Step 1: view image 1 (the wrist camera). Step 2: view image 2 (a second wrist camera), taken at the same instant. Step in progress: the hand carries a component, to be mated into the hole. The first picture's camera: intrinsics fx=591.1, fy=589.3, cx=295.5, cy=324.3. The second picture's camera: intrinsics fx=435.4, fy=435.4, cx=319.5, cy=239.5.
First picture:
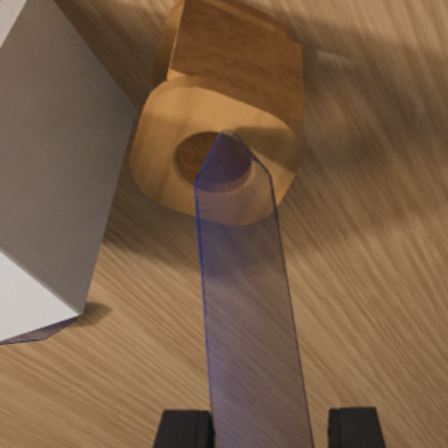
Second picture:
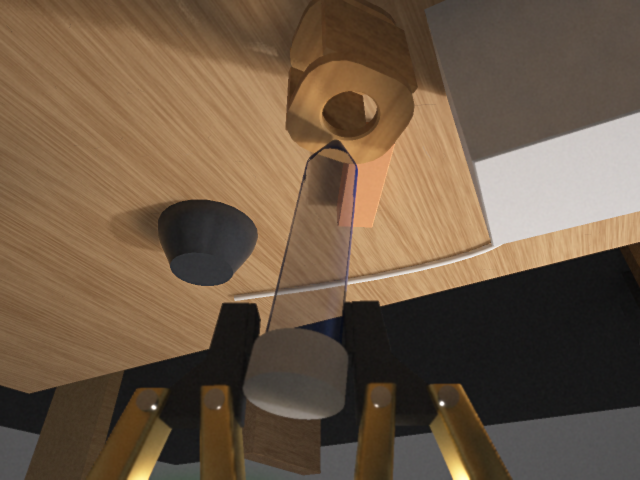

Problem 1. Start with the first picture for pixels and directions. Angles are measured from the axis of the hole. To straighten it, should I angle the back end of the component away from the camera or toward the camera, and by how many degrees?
Toward the camera, 6 degrees
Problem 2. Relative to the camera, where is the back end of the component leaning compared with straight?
Away from the camera
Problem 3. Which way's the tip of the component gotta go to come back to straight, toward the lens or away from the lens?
Away
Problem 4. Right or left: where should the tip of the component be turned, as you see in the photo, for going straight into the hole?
right
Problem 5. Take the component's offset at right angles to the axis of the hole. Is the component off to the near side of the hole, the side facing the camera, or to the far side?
near
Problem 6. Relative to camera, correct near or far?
Far
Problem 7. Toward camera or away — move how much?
12.3 mm away from the camera.
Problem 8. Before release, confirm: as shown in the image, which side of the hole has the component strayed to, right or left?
Right
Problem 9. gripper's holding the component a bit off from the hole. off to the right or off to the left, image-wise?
to the right
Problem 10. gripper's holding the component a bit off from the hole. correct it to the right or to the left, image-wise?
to the left
